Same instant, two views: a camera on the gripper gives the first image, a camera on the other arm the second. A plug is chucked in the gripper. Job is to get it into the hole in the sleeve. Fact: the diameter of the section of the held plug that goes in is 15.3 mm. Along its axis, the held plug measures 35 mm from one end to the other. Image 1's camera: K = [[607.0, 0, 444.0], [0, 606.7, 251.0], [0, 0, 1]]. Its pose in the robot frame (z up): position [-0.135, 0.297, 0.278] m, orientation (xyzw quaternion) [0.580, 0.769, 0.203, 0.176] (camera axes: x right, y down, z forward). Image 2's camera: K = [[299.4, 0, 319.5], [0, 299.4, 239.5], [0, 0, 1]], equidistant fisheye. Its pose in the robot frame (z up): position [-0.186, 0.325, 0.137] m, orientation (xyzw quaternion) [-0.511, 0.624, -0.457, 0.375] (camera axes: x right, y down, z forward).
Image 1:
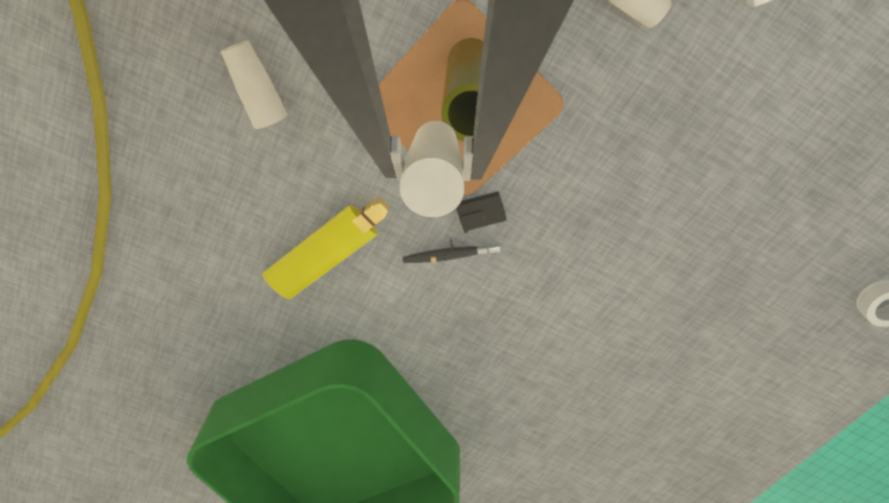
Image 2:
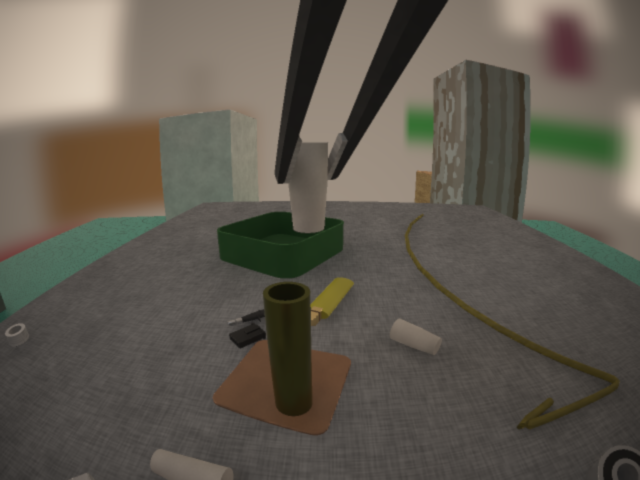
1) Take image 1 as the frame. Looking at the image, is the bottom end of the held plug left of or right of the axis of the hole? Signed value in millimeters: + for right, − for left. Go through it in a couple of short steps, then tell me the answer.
Tip at [435, 141], hole at [471, 113]
Gap along the axis ≈ 26.9 mm
Pushed straight in, it lands at [439, 112]
Its miss has a component of 31.7 px left
Scale that way ≈ 2.95 px/mm
Offset = 31.7 / 2.95 = 10.7 mm
=> -10.7

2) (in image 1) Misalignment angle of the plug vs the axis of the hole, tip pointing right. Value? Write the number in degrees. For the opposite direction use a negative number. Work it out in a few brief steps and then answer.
Tip at [435, 141]
30 mm back along its center line: [432, 180]
If it were straight, that would be at [430, 182]
The difference has a component of 2.2 px right
At about 3.86 px/mm, that's 2.2 / 3.86 = 0.6 mm
Its back end leans asin(0.6 / 30) = 1° that way, so its tip points left
=> -1

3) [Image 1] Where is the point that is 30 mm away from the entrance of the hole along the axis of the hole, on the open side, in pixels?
[471, 146]

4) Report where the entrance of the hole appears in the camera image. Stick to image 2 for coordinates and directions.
[286, 291]

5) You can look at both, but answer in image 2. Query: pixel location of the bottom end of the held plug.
[308, 228]

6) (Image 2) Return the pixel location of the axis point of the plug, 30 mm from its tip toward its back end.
[307, 154]

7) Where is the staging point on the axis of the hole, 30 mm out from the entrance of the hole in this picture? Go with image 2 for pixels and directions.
[283, 223]

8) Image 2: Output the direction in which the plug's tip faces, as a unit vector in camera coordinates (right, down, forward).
[0.01, 0.95, 0.32]

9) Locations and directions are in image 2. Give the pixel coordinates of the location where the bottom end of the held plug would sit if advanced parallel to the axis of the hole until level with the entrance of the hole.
[309, 287]
